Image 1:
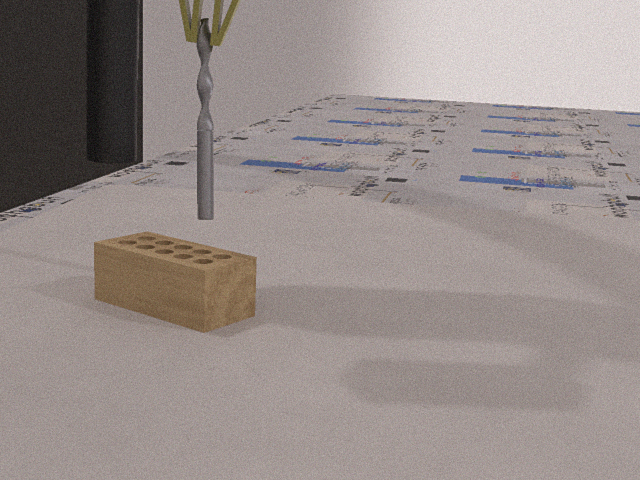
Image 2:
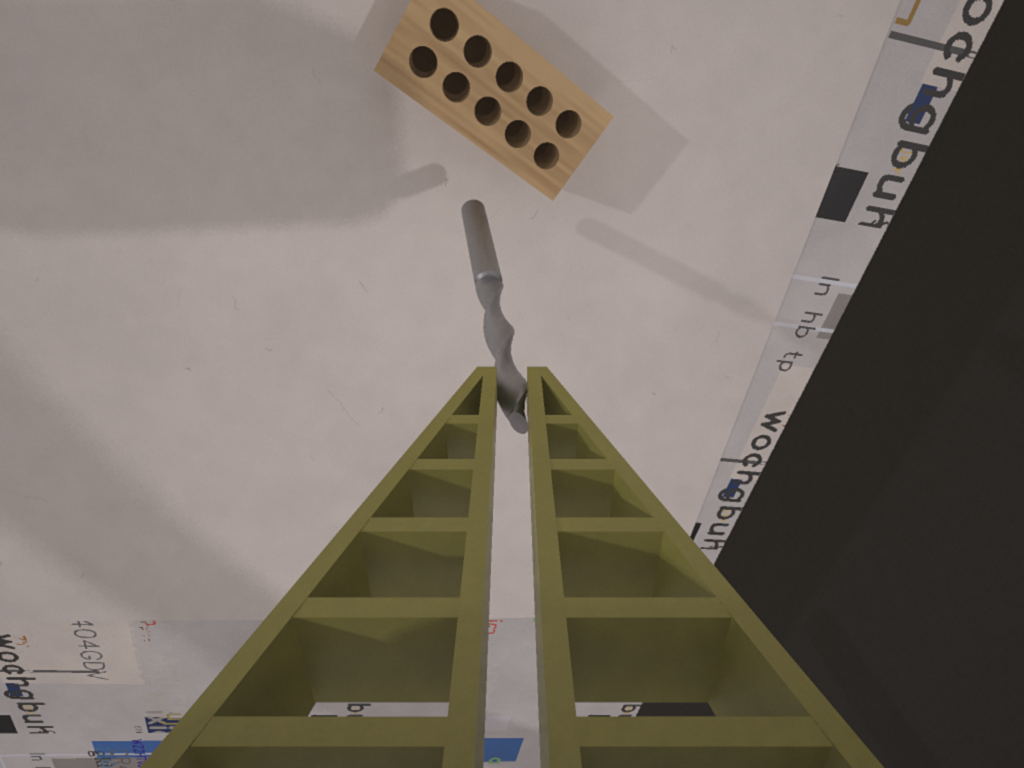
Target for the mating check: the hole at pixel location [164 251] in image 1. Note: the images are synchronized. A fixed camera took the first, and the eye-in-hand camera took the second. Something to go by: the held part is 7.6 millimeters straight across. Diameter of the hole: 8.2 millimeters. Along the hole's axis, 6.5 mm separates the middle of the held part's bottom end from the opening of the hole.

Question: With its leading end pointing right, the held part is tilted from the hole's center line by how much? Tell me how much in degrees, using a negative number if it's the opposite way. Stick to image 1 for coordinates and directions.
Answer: 1
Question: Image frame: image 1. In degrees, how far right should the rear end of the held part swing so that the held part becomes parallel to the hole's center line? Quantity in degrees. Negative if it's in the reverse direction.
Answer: 1
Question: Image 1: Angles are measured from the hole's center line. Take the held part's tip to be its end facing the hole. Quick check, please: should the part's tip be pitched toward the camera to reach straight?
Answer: No
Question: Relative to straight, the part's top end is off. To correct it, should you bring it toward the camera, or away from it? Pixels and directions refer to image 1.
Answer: toward
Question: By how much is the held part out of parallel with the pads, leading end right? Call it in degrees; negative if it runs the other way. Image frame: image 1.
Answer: 9
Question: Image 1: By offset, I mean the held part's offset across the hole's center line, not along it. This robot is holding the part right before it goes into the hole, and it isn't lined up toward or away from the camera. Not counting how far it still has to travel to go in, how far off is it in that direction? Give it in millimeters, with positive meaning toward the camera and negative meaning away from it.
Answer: -34.5 mm
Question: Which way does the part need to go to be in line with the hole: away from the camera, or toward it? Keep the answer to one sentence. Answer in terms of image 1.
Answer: It needs to go toward the camera.
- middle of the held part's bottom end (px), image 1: (205, 220)
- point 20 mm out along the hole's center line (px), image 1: (164, 205)
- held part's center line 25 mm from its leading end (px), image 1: (205, 165)
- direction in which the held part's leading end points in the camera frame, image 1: [0.00, 1.00, 0.00]
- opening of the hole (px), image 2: (509, 77)
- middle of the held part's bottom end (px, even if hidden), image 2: (472, 209)
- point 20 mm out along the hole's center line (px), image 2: (516, 83)
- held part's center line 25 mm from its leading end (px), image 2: (482, 251)
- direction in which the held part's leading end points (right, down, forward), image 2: [-0.15, -0.69, 0.70]
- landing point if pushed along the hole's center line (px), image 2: (472, 204)
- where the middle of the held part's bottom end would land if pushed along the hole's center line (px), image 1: (205, 233)
